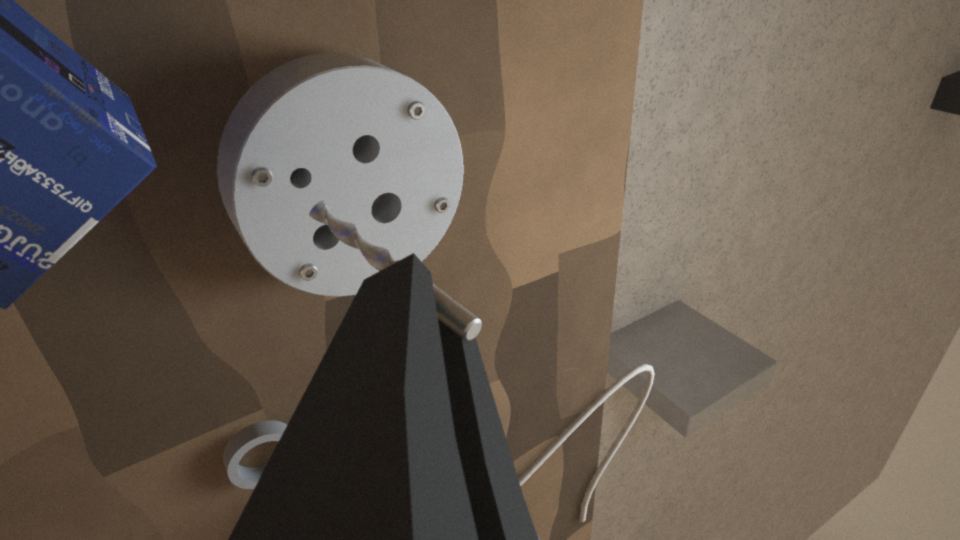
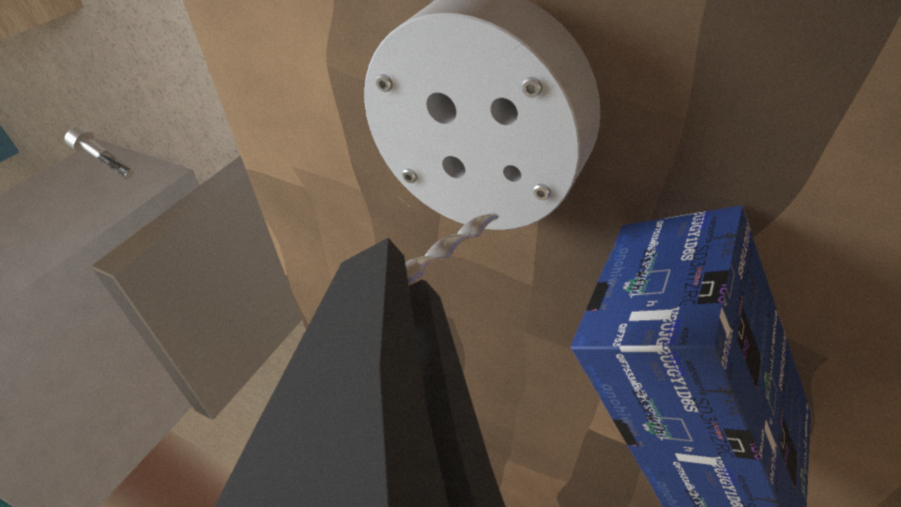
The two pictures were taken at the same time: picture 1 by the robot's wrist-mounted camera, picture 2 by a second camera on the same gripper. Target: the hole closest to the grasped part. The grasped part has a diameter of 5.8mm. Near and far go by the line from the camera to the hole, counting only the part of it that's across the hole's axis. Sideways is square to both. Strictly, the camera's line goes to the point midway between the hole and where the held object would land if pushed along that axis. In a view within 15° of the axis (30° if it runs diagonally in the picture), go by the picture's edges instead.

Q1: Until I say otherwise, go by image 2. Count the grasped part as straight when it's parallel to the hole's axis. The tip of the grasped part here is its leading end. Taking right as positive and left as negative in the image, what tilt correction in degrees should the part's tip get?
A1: -15°
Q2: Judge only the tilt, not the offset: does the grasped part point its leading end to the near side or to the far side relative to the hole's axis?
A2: far side
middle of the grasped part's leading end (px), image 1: (316, 208)
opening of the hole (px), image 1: (300, 178)
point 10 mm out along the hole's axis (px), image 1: (311, 189)
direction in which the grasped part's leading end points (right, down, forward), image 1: [-0.70, -0.49, 0.52]
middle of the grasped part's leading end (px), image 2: (491, 216)
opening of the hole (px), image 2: (512, 173)
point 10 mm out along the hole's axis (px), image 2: (500, 189)
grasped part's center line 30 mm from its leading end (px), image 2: (428, 259)
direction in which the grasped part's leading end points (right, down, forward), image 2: [0.63, -0.45, 0.63]
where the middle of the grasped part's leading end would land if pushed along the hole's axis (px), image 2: (520, 175)
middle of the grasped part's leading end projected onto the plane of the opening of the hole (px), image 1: (291, 180)
